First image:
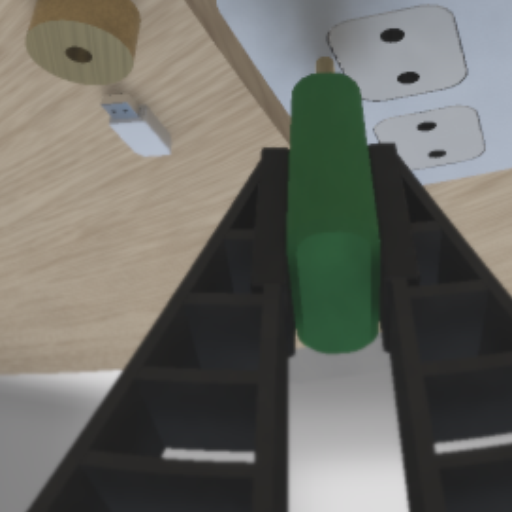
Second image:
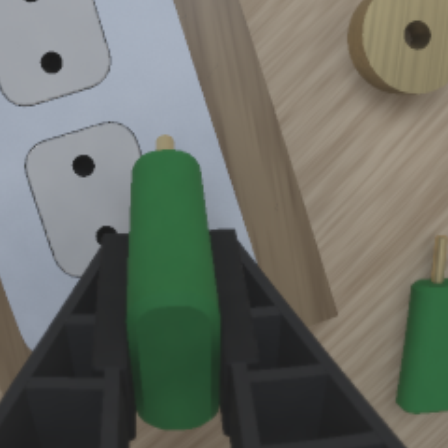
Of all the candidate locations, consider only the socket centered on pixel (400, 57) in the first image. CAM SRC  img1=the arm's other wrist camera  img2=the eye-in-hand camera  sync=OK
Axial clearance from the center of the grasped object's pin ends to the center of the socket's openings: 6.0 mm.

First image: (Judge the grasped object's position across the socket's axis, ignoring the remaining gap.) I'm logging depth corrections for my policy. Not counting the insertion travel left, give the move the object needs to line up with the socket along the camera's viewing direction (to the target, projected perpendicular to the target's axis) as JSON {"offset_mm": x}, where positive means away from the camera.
{"offset_mm": -5.7}
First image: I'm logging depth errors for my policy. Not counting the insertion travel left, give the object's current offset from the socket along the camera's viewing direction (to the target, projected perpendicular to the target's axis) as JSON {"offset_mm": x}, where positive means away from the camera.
{"offset_mm": 5.7}
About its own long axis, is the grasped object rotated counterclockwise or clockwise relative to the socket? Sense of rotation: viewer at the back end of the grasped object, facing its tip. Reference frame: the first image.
clockwise
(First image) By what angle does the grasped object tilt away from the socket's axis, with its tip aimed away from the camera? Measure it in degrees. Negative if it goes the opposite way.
26
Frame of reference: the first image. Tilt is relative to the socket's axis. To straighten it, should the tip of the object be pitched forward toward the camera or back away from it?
The tip should be pitched forward toward the camera.
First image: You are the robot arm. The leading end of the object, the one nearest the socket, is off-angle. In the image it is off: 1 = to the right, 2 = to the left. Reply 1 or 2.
2
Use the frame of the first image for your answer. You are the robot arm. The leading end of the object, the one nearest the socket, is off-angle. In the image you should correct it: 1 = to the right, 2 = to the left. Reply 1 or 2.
1
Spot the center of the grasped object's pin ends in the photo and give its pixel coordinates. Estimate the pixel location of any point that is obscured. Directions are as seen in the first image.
x=326, y=97
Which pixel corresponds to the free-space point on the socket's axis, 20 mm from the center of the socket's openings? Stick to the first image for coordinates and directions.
x=408, y=131
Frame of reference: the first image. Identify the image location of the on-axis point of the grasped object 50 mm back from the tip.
x=333, y=245
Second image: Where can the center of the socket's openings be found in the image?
x=95, y=201
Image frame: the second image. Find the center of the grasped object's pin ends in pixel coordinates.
x=166, y=175
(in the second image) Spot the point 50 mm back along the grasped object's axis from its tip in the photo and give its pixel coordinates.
x=173, y=321
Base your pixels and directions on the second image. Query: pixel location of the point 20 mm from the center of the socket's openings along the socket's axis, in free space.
x=87, y=215
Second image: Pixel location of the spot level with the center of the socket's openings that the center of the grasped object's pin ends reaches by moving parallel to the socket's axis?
x=166, y=172
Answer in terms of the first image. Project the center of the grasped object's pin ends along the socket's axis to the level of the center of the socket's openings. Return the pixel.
x=325, y=76
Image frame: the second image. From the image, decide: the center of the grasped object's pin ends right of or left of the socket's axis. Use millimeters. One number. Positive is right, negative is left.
17.8
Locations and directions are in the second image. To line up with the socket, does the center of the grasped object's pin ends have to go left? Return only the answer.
yes
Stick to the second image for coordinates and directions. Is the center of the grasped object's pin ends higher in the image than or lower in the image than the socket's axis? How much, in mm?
higher, 7.5 mm
